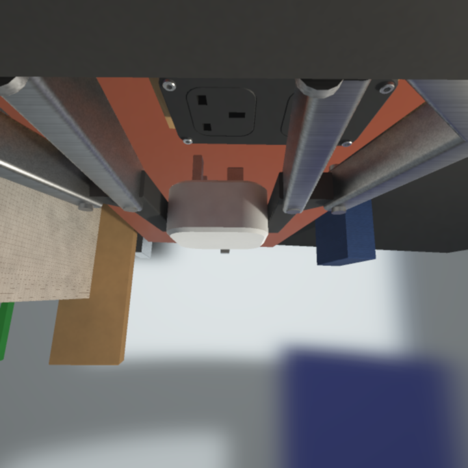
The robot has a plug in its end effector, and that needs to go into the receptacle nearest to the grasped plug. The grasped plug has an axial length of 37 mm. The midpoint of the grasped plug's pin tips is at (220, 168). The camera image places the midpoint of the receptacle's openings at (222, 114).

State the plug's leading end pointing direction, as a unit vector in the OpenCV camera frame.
[0.01, -0.98, 0.22]
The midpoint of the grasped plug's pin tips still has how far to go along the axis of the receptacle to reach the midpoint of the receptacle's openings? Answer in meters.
0.0305 m
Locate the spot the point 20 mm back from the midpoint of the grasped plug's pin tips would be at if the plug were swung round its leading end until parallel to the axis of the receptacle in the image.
(218, 206)
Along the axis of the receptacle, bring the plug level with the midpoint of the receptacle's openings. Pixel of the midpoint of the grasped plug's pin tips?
(222, 114)
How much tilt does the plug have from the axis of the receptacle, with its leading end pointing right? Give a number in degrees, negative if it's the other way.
-1.0
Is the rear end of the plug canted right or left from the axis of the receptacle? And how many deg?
1.0° right
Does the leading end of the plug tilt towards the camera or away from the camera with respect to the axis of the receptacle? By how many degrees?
0.5° away
